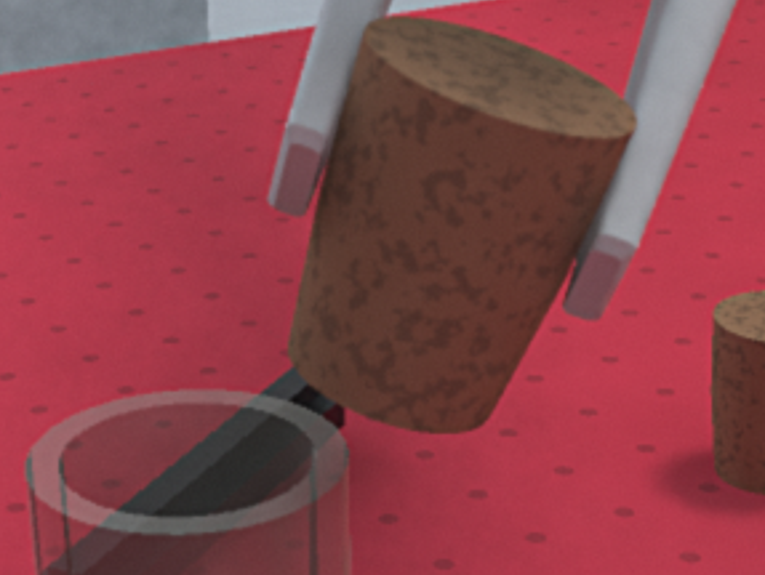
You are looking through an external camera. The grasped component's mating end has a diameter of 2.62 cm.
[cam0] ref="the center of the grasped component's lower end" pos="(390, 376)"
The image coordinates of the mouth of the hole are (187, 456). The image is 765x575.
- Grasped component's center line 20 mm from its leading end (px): (453, 204)
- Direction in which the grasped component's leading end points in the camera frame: [-0.29, 0.84, 0.46]
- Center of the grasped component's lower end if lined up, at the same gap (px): (184, 404)
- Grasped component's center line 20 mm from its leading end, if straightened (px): (389, 192)
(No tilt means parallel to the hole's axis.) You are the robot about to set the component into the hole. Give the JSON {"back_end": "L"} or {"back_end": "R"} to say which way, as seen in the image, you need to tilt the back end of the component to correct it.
{"back_end": "L"}
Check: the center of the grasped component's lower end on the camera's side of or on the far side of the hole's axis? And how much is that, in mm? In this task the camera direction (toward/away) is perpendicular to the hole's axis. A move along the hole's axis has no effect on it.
5.6 mm to the far side
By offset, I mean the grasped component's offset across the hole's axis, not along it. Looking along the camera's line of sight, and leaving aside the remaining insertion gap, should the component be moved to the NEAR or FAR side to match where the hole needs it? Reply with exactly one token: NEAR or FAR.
NEAR
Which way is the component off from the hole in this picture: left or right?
right
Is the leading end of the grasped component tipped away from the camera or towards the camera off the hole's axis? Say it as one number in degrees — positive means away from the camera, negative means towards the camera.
3
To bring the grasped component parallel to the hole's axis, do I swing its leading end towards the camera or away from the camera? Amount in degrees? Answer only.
3° towards
